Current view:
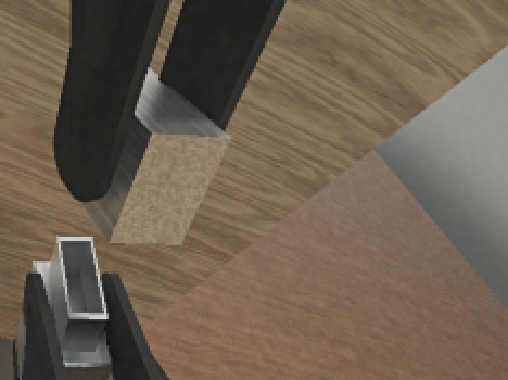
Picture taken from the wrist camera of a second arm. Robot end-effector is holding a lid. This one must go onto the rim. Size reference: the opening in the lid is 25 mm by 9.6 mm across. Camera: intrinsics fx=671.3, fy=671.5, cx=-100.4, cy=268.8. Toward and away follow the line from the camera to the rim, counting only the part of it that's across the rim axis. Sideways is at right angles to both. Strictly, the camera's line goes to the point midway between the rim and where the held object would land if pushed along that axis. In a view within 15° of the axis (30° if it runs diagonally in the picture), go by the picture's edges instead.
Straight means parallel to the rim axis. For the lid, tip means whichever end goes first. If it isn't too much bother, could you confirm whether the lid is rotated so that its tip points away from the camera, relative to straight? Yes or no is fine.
No

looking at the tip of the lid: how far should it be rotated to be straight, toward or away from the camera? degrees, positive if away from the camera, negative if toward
+15°

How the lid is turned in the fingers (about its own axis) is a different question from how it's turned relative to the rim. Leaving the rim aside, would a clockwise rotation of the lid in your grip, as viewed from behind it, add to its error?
Yes

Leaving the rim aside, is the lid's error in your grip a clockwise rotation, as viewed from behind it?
Yes

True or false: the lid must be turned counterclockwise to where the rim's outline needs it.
False

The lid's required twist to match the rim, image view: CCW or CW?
CW

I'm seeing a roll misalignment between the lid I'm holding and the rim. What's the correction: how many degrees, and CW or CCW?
10° CW

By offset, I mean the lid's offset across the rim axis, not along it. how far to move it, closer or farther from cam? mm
farther, 3.0 mm

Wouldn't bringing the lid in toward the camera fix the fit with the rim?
No

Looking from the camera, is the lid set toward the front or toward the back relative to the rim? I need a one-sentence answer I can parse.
It is set toward the front.

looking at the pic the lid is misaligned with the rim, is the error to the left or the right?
to the right

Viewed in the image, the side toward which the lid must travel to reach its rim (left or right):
Left

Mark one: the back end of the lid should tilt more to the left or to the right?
left
